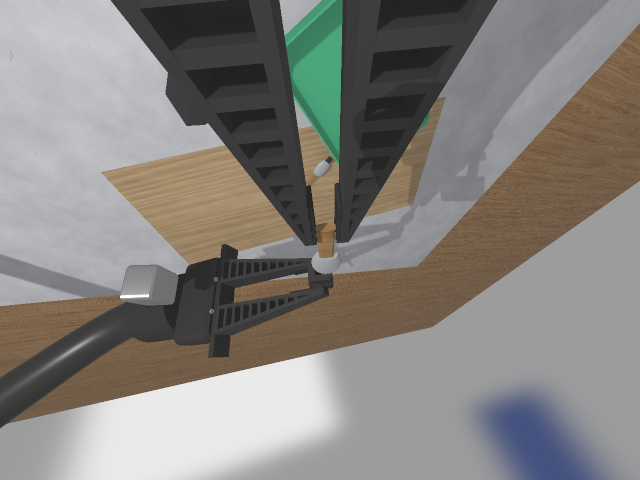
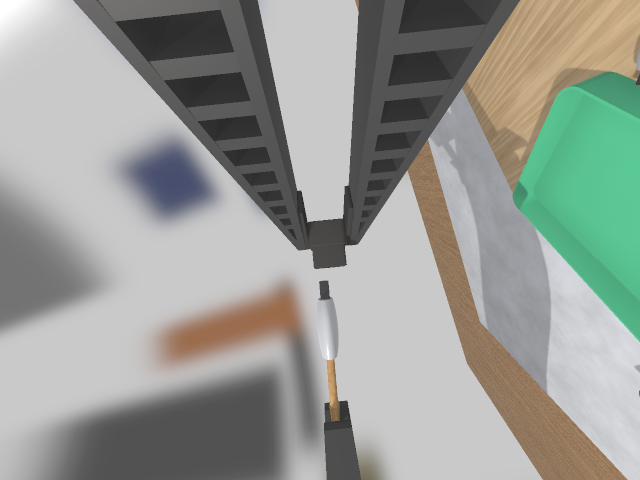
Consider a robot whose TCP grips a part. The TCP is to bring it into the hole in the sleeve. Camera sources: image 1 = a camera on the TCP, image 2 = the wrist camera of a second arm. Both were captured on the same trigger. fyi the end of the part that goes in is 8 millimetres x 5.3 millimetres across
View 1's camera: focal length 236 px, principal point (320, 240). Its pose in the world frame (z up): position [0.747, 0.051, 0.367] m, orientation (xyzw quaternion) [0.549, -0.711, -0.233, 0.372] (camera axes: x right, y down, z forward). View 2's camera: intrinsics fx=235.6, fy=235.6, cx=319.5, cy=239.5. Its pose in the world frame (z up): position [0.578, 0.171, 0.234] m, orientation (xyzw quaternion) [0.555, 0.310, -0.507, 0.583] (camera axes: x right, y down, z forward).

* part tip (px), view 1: (326, 272)
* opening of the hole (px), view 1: (319, 271)
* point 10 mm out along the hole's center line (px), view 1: (318, 267)
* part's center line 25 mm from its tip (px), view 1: (326, 262)
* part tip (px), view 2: (323, 280)
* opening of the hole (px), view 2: (330, 267)
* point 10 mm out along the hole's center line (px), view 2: (331, 285)
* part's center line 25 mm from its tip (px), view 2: (327, 326)
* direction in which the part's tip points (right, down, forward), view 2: [-0.08, -0.99, 0.13]
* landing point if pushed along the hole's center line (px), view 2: (322, 268)
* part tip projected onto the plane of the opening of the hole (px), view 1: (327, 275)
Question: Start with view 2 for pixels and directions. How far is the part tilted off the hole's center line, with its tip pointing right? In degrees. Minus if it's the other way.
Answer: 1
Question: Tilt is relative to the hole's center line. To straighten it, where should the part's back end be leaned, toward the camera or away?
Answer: It should be leaned toward the camera.
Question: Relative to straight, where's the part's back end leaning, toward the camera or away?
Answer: It's leaning away from the camera.
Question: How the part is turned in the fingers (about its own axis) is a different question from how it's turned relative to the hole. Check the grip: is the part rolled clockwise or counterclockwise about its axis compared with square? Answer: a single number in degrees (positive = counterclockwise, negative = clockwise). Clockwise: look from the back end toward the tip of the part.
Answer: 0
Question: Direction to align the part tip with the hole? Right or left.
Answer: right
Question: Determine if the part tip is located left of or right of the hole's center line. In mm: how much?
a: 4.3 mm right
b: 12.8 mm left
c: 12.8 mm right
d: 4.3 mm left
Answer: d
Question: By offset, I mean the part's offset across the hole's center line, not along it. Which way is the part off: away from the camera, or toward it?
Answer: away
